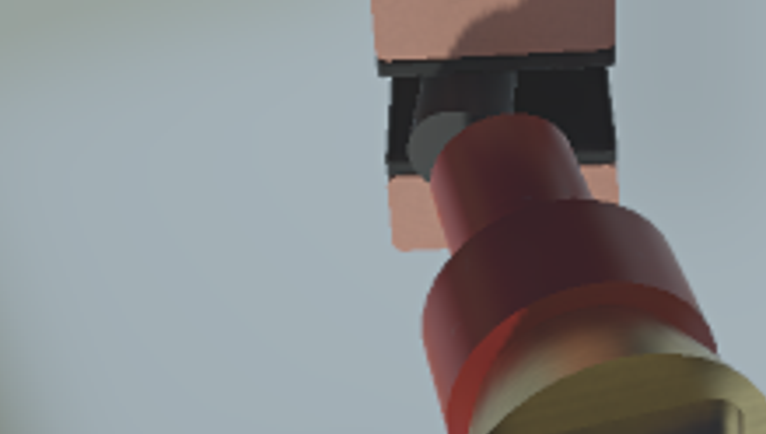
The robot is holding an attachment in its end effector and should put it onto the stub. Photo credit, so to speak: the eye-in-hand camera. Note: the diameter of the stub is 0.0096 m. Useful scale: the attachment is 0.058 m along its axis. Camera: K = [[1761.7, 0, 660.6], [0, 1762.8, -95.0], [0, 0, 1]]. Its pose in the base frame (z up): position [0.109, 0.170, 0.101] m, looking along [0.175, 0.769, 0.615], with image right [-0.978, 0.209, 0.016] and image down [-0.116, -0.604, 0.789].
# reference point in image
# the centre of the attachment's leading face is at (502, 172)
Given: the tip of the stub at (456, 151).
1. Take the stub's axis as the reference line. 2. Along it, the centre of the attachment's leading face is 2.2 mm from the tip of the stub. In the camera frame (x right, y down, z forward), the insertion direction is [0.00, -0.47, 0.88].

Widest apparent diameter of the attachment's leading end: 147 px
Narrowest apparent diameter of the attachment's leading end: 114 px
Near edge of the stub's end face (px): (462, 111)
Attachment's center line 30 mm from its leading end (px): (581, 385)
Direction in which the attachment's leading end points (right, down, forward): [-0.30, -0.46, 0.84]
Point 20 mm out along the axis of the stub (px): (433, 286)
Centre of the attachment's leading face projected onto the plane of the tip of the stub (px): (503, 159)
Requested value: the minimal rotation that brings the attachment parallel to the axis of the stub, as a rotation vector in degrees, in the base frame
[1, -3, 17]
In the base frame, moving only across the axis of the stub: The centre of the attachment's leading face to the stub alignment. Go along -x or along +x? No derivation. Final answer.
+x
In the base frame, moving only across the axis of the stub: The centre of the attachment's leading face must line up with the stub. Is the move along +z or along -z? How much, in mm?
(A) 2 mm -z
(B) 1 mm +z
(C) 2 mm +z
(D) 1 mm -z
D
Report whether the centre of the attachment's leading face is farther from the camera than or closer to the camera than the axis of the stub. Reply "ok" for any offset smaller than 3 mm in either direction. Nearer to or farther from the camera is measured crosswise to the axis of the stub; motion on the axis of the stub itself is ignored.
ok
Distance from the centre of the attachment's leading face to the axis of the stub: 5 mm
